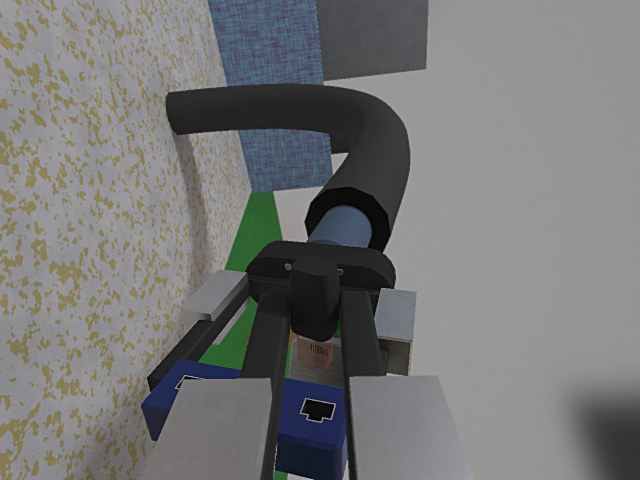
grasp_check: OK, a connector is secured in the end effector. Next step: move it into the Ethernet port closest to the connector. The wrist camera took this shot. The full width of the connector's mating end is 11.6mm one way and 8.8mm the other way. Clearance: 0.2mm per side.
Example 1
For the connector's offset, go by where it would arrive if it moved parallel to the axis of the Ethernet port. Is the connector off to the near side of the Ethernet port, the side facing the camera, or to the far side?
far

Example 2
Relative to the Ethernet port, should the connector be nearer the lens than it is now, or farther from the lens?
Nearer

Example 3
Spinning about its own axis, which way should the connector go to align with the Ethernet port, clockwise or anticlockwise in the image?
It should go anticlockwise.

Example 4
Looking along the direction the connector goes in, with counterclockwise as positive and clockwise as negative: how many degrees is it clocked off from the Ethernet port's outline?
-12°

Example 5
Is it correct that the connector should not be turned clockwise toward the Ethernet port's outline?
Yes
